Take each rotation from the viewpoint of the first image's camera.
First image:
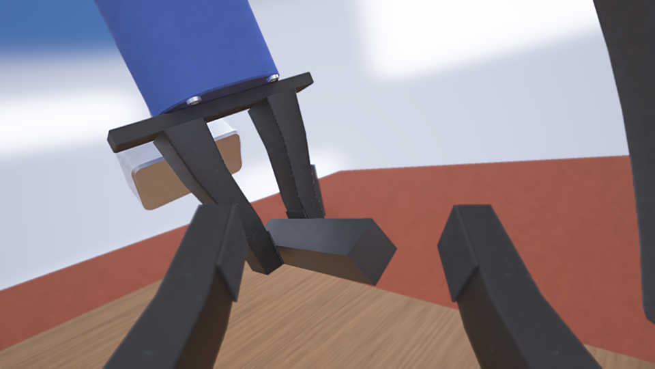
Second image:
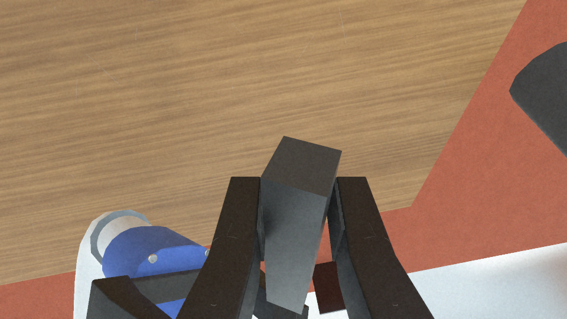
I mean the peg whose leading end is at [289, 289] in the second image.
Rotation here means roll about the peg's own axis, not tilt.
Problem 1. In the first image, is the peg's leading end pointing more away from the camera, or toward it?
Toward

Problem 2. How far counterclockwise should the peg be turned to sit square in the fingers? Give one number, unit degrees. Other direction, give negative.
-20

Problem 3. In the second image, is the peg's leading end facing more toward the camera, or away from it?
Away
